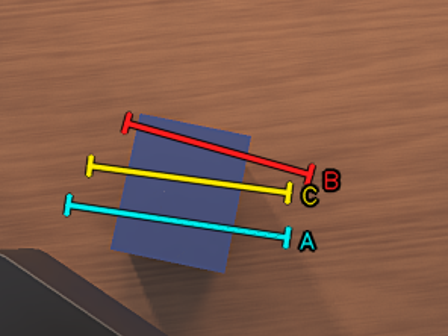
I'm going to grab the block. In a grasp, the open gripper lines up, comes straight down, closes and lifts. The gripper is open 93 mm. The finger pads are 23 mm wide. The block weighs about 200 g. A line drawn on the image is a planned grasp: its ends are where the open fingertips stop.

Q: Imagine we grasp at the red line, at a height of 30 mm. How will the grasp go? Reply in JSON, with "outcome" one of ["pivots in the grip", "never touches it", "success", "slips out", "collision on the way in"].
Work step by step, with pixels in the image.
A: Open fingertips: (126, 123) and (309, 174)
Way in: clear.
The fingers overlap it by 46 mm from their tips.
Width at the pads: 49 mm
Once gripped, the pads press on it head-on.
Weight: about 200 g
Center of mass: (182, 197), 27 mm horizontally from the middle of where it's gripped
The pads can hold that.
Answer: {"outcome": "success"}
